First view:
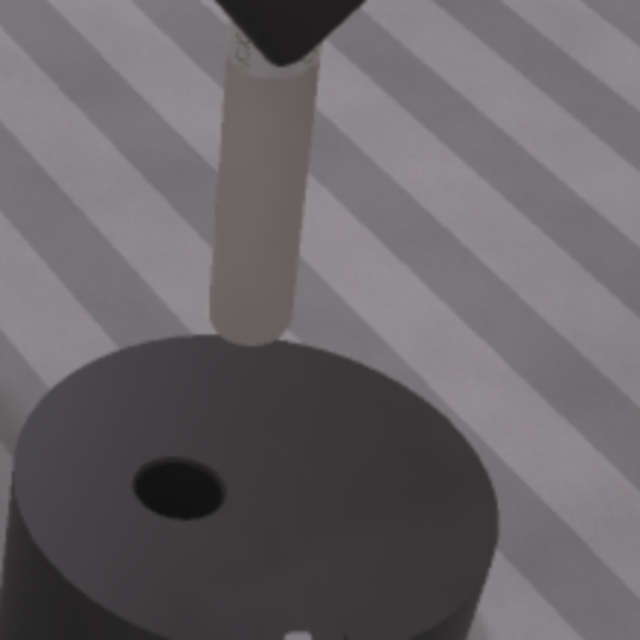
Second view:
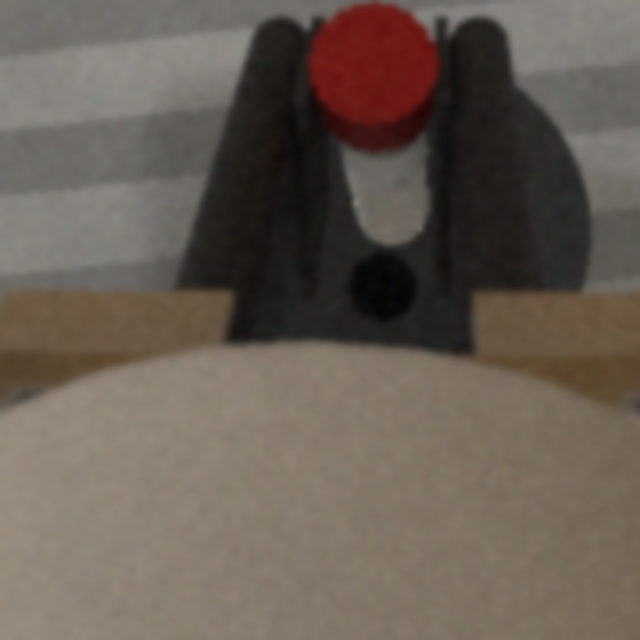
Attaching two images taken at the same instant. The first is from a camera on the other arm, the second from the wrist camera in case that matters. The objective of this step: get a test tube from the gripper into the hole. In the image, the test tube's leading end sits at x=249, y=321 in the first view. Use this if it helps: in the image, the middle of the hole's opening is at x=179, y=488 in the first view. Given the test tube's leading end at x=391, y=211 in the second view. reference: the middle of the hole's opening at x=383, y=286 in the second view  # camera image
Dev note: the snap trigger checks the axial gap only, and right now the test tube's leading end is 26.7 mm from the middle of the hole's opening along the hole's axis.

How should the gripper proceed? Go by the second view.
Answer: Swing the test tube's rear end 5° toward the top of the picture, pivoting on its tip. Shift the test tube 2 mm left and 4 mm toward the bottom of the picture. Then slide it straight in.
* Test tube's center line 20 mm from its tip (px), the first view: x=262, y=179
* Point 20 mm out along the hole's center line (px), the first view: x=201, y=363
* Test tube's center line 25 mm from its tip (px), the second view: x=387, y=173
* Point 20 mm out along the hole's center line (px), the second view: x=379, y=253
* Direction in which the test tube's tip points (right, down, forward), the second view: [0.00, 0.24, 0.97]
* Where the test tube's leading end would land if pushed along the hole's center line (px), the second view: x=395, y=260
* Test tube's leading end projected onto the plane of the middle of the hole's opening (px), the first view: x=216, y=491
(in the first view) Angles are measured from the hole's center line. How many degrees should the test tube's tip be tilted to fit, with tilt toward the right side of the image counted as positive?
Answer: -5°
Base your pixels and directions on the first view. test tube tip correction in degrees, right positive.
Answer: -5
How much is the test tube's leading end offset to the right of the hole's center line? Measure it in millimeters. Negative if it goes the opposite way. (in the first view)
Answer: 5
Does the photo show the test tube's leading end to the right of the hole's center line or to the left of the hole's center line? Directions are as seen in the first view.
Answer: Right
